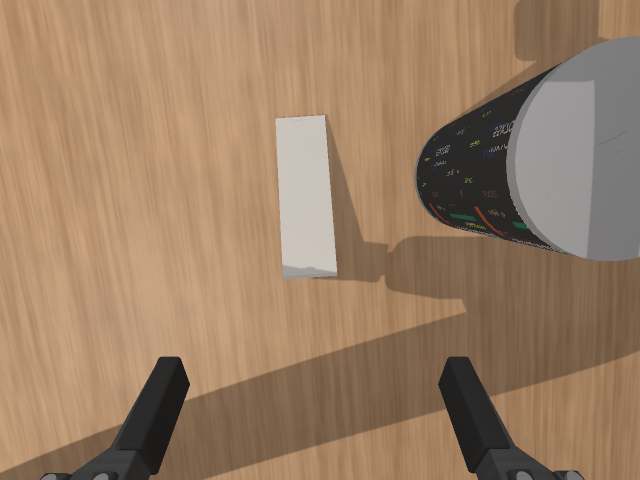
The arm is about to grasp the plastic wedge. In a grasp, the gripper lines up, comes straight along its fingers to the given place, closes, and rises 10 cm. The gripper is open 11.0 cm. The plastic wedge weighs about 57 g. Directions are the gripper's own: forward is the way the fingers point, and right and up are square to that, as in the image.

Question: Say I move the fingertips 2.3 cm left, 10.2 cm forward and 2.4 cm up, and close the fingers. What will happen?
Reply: It's held firmly, and lifts cleanly.

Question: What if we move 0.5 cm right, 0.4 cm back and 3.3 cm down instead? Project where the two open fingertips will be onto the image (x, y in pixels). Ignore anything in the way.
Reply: (209, 422) and (440, 421)

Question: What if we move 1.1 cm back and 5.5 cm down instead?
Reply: (203, 458) and (424, 457)

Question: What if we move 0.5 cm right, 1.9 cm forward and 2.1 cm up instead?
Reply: (201, 303) and (449, 303)

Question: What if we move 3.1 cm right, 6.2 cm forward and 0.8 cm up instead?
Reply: (273, 266) and (462, 267)
